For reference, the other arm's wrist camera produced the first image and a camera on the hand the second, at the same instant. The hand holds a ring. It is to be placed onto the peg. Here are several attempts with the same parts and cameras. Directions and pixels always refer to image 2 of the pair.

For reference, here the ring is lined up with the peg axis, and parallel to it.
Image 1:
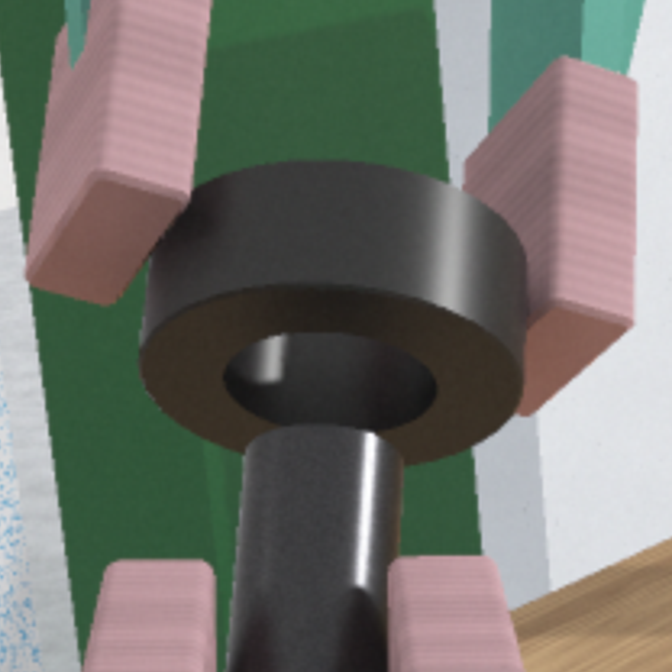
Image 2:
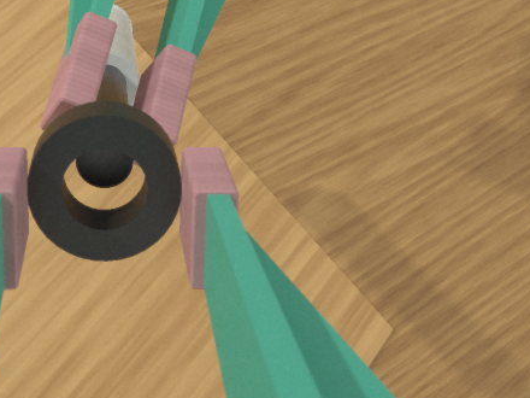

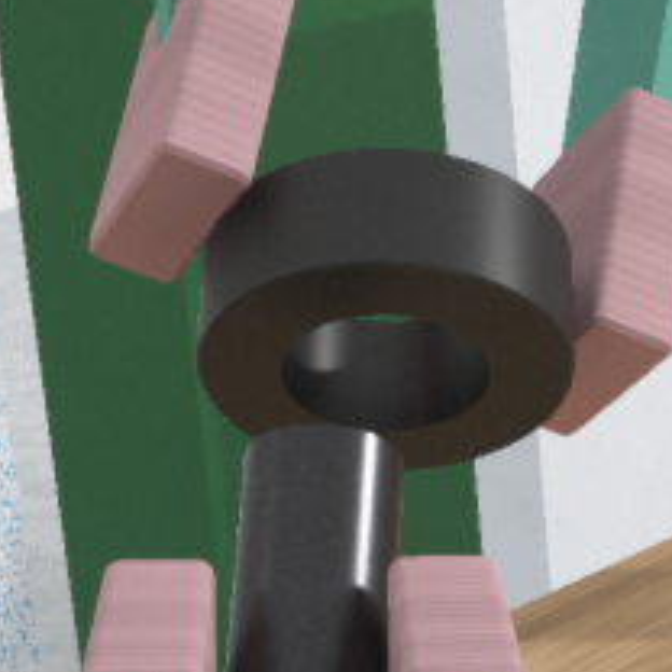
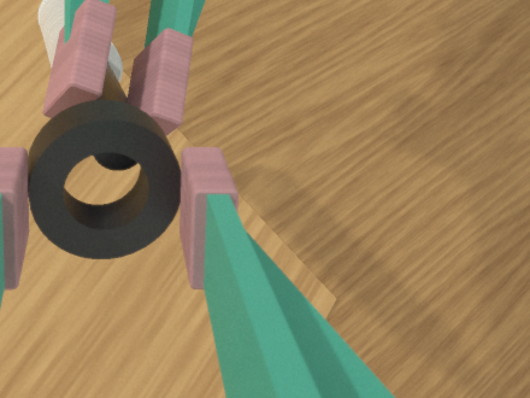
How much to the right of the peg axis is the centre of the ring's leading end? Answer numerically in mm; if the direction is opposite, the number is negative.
-5.3
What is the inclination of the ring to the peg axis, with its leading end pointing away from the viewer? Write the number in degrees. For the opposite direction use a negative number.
-5
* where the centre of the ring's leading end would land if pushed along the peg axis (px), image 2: (94, 152)

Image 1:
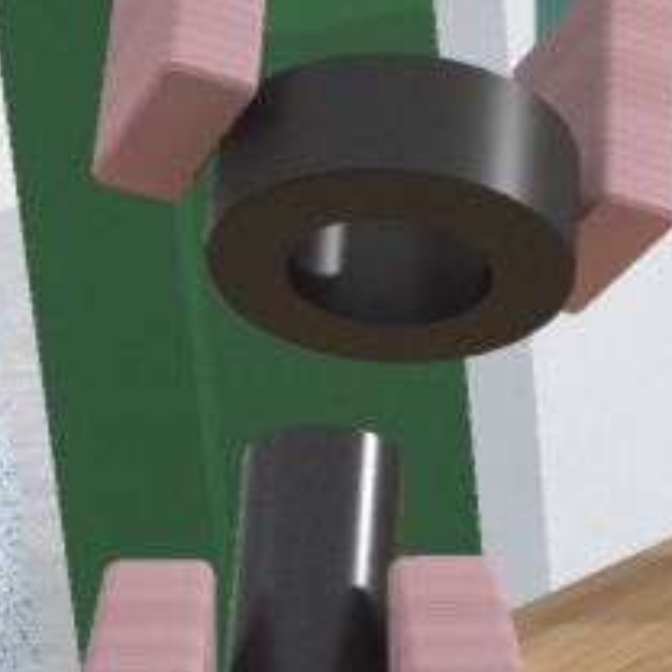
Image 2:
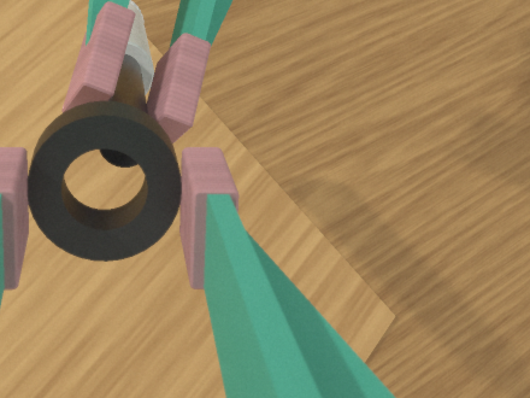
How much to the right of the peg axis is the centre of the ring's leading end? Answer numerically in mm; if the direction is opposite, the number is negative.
-4.4
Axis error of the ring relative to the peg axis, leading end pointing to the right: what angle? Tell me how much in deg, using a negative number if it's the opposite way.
0
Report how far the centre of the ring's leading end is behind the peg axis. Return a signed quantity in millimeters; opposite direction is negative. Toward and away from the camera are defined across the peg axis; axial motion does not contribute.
0.4
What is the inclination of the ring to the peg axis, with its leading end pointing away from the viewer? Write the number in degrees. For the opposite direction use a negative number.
0
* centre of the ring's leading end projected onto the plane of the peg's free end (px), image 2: (104, 144)
